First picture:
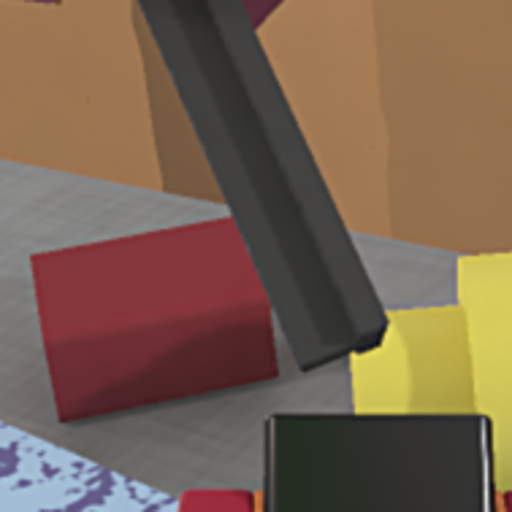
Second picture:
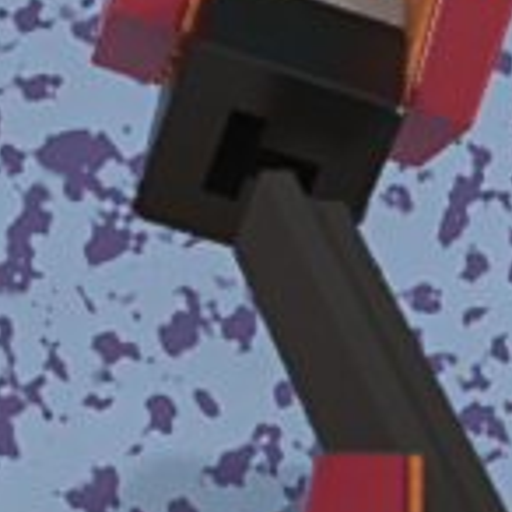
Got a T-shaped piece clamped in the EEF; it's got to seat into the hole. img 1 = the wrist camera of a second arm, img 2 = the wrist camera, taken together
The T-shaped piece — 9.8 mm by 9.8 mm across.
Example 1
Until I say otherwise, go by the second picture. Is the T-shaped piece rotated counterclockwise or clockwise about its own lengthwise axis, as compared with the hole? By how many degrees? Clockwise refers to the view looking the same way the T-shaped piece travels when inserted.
1° counterclockwise

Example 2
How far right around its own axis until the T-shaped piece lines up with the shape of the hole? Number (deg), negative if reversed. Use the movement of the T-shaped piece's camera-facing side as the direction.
1

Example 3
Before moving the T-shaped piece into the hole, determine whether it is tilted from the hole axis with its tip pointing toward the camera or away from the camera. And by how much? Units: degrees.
4° toward
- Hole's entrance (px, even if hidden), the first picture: (373, 432)
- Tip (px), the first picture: (344, 353)
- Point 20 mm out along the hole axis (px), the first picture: (370, 248)
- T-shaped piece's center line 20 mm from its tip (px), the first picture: (270, 188)
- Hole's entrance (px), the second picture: (265, 165)
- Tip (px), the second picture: (291, 210)
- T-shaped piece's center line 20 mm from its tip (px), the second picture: (362, 353)
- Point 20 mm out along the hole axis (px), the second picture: (248, 287)
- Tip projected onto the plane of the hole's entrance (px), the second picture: (297, 164)
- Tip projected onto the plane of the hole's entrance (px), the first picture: (345, 430)

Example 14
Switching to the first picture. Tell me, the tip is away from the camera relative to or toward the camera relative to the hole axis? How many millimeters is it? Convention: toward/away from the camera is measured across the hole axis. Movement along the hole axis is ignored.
1.4 mm toward

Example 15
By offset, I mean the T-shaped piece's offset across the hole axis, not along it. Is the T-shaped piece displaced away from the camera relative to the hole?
No
